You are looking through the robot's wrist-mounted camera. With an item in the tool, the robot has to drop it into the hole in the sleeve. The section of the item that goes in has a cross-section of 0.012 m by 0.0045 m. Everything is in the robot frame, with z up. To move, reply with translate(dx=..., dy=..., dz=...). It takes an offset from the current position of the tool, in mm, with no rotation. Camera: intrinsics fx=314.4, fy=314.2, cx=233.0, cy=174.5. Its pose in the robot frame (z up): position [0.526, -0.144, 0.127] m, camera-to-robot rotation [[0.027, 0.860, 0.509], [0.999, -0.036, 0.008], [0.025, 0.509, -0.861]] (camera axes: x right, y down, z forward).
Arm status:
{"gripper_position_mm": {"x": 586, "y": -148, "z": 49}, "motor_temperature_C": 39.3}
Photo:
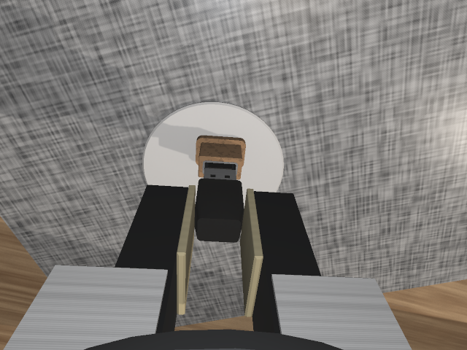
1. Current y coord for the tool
-148
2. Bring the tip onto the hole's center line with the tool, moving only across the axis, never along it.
translate(dx=0, dy=0, dz=0)
